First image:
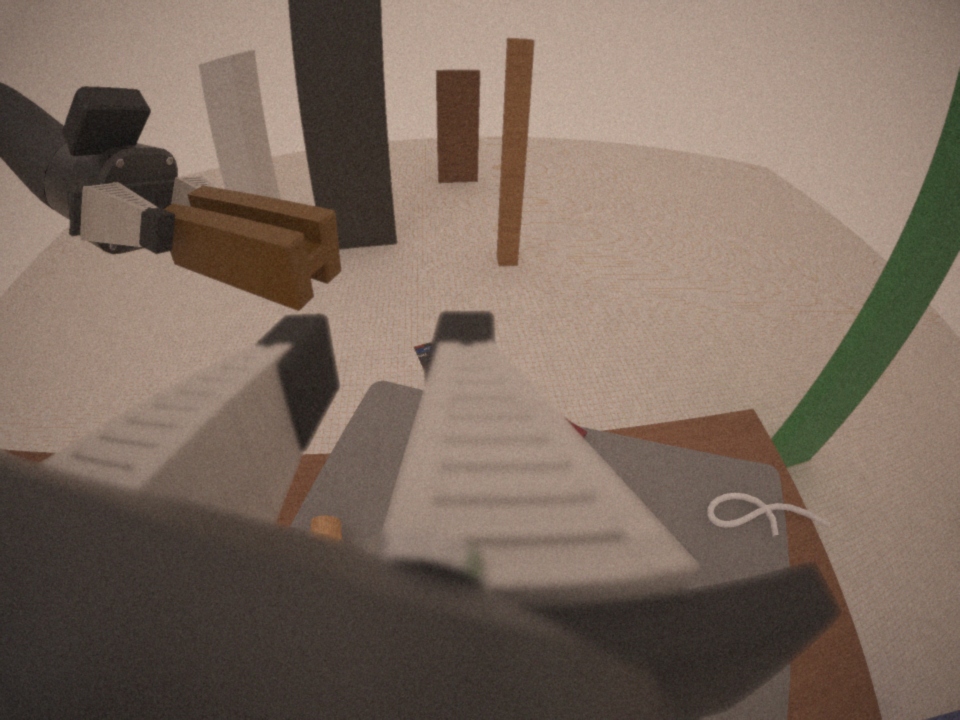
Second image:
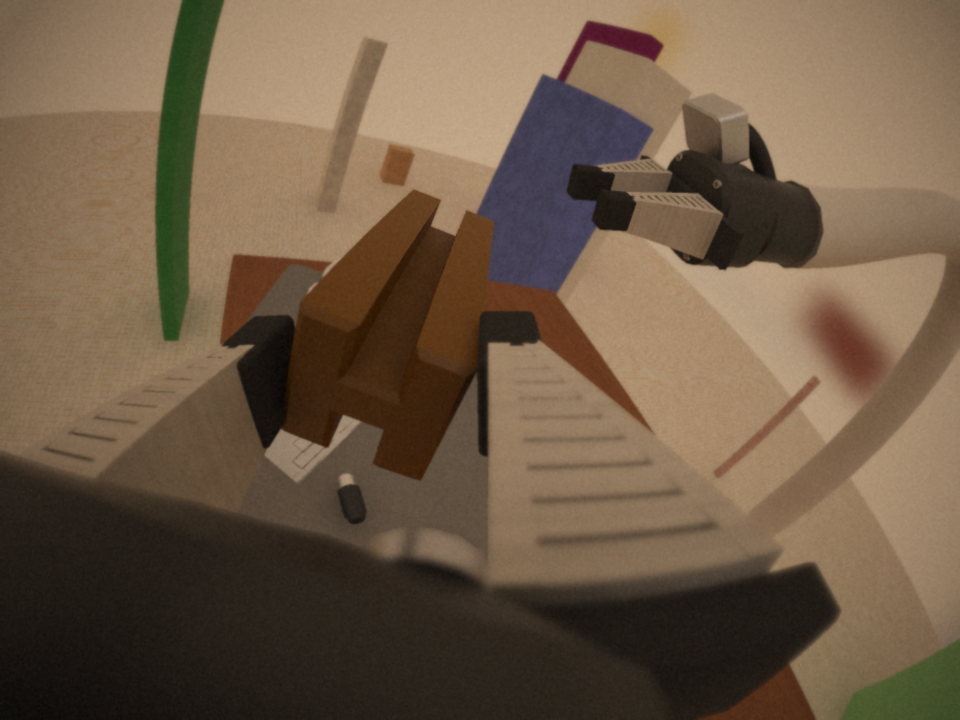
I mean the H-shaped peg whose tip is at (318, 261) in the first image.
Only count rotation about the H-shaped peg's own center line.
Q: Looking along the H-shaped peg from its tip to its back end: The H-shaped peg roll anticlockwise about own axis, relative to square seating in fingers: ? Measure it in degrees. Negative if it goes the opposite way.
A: 23
